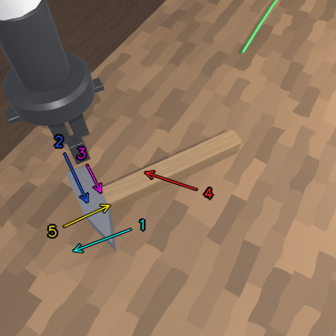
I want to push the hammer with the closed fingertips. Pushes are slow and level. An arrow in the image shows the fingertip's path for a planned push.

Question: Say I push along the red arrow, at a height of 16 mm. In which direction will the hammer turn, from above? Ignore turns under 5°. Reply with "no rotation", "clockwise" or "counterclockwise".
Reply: counterclockwise
